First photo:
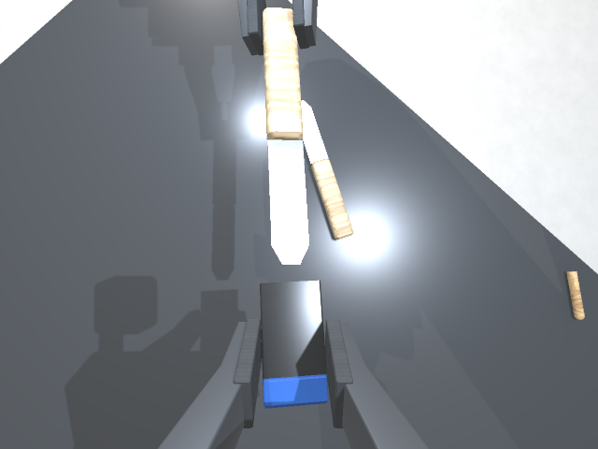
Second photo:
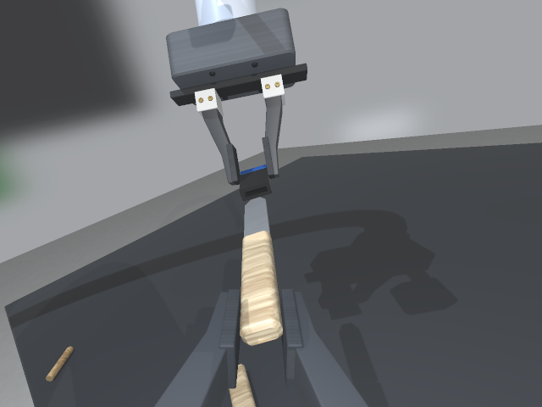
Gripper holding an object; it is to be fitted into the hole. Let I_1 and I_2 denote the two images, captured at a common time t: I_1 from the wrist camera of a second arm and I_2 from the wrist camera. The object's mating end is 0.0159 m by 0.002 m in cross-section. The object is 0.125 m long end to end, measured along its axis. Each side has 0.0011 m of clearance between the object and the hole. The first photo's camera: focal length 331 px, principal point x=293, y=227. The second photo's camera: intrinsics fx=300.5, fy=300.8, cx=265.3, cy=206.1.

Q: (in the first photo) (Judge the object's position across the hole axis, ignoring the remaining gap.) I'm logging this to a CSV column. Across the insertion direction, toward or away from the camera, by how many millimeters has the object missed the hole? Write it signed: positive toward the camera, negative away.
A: -2.6
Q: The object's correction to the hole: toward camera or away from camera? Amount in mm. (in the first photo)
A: Toward camera, 2.6 mm.
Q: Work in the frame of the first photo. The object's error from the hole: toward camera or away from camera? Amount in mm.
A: Away from camera, 2.6 mm.
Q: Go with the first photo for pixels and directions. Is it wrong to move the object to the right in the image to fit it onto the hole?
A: Yes
